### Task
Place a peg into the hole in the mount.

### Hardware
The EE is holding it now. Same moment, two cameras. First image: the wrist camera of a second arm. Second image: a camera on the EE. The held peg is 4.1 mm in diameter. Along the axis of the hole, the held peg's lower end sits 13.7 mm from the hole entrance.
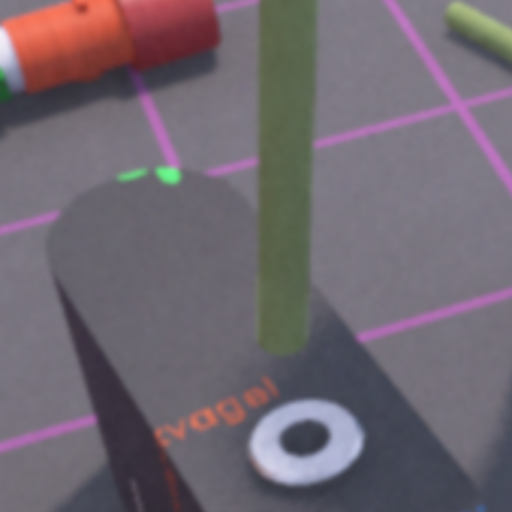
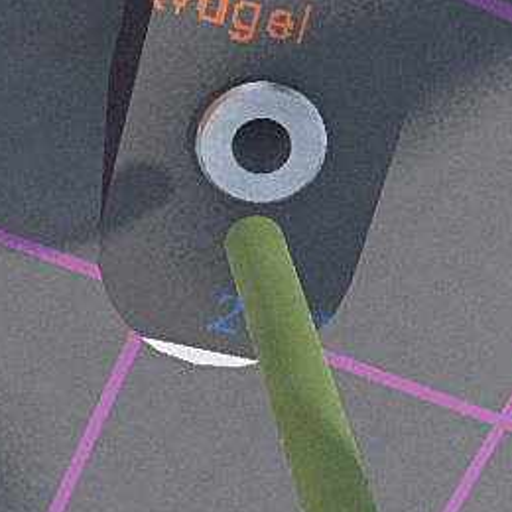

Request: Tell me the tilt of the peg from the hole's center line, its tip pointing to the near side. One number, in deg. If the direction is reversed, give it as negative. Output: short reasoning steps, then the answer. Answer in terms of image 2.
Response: If it were straight, the peg would be seen about 26° from end-on
It's seen about 33° from end-on
Its tail end leans 33 - 26 = 7° to the far side, so its tip points to the near side
=> 7
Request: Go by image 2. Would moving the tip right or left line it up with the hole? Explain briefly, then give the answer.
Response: Tip at (253, 241), hole at (261, 146)
Gap along the axis ≈ 13.7 mm
Pushed straight in, it lands at (245, 164)
Its miss has a component of 18.7 px left
Scale that way ≈ 13.15 px/mm
Offset = 18.7 / 13.15 = 1.4 mm
=> Right
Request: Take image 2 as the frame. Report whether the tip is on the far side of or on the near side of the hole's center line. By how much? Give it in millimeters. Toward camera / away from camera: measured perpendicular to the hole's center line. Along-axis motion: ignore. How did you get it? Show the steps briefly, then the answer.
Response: Image 2: tip at (253, 241), hole at (261, 146)
Image 1: tip at (282, 337), hole at (304, 438)
Let g be the gap along the axis, d the offset away from image 2's camera, and s the offset to the right in image 2
s ≈ -1.4 mm
In image 2 it looks 6.4 mm out along the axis: 0.38 g + 0.92 d + 0.01 s = 6.4
In image 1 it looks 8.3 mm out along the axis: 0.71 g - 0.54 d + 0.45 s = 8.3
Solving: g = 13.6 mm, d = 1.4 mm
=> Far side, 1.4 mm
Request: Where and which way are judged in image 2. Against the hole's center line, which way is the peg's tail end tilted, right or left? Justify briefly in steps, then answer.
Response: Tip at (253, 241)
20 mm back along its center line: (308, 412)
If it were straight, that would be at (270, 386)
The difference has a component of 33.9 px right
At about 16.61 px/mm, that's 33.9 / 16.61 = 2.0 mm
Its tail end leans asin(2.0 / 20) = 6° that way, so its tip points left
=> Right
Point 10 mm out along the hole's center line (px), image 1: (288, 354)
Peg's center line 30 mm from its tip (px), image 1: (288, 19)
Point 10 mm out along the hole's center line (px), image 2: (269, 200)
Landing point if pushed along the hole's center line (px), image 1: (304, 454)
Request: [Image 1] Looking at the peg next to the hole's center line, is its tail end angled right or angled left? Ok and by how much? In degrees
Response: Right, 9 degrees
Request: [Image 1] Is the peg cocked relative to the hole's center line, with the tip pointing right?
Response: No
